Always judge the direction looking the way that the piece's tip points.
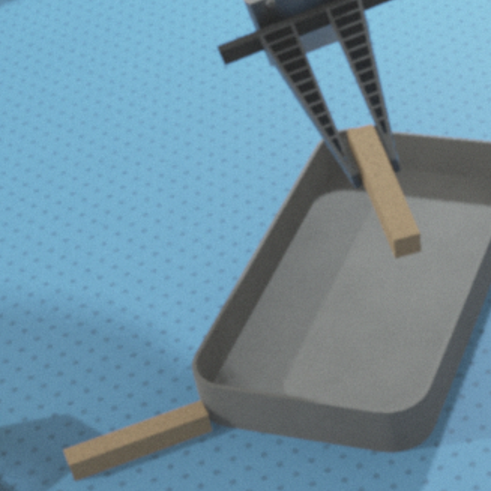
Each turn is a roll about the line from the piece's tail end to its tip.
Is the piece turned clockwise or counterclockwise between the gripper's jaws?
counterclockwise
